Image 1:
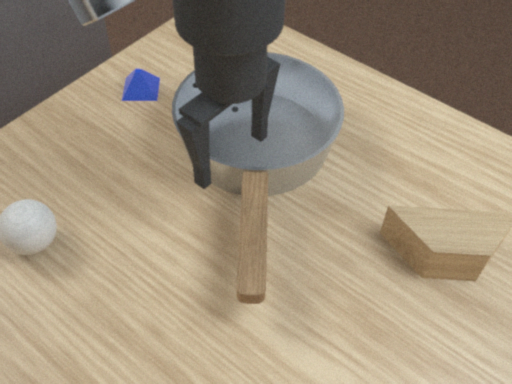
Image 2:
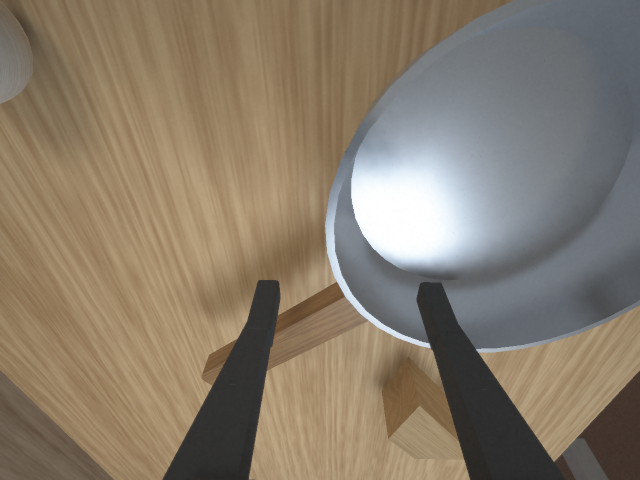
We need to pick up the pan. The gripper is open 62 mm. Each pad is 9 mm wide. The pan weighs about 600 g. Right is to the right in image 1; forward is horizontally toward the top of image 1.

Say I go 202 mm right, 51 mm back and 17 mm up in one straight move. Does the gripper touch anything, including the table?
No.
